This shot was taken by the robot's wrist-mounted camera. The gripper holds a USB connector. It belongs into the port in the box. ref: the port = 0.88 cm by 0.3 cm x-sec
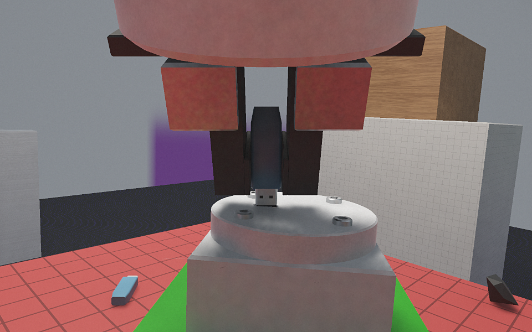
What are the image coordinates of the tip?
(266, 204)
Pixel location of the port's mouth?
(266, 205)
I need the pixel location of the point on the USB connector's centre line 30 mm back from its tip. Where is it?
(266, 125)
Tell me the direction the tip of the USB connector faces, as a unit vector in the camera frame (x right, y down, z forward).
[0.00, 0.99, 0.16]
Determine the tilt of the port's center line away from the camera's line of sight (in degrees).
76.2 deg
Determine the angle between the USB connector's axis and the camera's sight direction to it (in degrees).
74.5 deg
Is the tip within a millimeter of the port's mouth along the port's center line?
yes
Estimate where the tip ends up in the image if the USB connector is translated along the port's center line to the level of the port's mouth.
(266, 205)
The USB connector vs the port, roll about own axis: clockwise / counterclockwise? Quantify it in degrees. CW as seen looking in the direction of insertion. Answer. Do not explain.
counterclockwise, 5.2 deg
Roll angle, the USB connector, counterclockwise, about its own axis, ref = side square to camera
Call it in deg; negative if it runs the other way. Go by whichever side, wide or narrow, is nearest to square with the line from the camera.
0.0
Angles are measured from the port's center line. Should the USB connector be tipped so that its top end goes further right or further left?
right
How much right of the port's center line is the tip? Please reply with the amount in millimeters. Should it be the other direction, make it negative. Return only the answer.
0.0
